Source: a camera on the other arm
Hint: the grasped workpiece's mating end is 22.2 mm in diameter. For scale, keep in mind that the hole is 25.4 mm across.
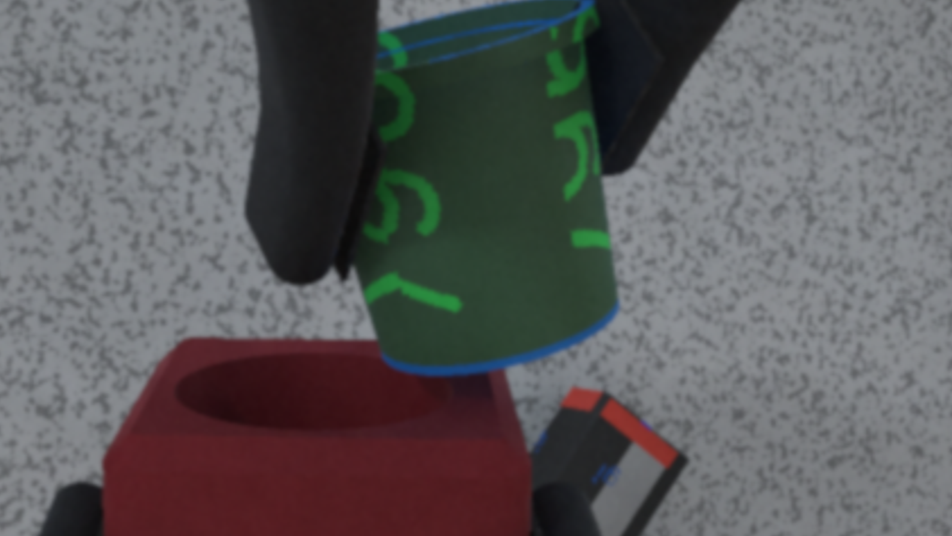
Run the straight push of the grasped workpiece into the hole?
Not yet. Tilt the grasped workpiece's rear end 14.0 deg right and 5.0 deg farther from the camera, pivoting on its leading end. Move the grasped workpiece 16.8 mm left and 2.6 mm closer to the camera. Then guide it straight in.
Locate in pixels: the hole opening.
[313, 388]
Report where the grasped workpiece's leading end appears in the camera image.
[498, 325]
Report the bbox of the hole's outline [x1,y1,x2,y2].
[173, 352, 452, 430]
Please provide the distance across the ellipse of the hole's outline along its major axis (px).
279
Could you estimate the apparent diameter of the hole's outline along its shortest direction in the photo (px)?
77
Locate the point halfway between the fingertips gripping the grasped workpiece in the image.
[442, 190]
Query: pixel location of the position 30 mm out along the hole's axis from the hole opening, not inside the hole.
[314, 55]
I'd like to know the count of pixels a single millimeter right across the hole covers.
10.9
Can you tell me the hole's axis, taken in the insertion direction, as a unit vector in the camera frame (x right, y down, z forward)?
[0.00, 0.98, 0.21]
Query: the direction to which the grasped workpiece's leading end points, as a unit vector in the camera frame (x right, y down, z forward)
[0.24, 0.93, 0.27]
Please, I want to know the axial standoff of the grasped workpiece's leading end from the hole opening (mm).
5.5
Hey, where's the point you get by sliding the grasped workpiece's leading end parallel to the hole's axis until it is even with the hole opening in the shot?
[497, 383]
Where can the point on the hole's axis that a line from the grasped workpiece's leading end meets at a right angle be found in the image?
[313, 329]
